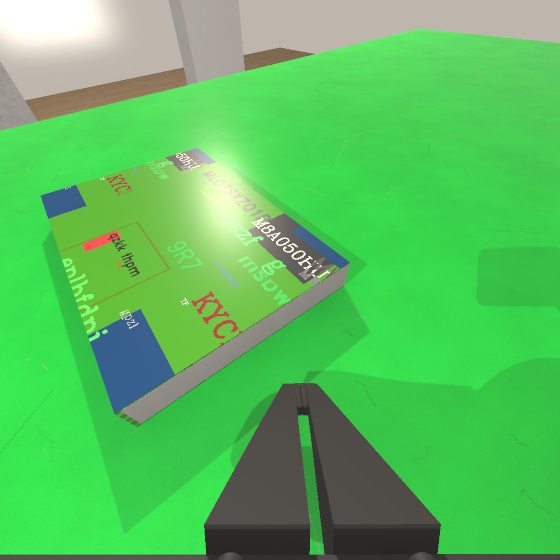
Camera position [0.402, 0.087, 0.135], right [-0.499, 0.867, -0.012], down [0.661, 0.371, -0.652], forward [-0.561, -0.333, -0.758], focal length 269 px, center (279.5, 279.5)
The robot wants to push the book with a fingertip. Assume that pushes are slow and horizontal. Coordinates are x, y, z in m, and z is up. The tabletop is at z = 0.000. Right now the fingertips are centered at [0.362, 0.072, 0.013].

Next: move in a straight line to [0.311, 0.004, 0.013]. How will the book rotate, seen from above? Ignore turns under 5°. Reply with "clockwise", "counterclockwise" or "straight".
counterclockwise

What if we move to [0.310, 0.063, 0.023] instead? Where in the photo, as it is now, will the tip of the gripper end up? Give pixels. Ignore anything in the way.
[330, 285]
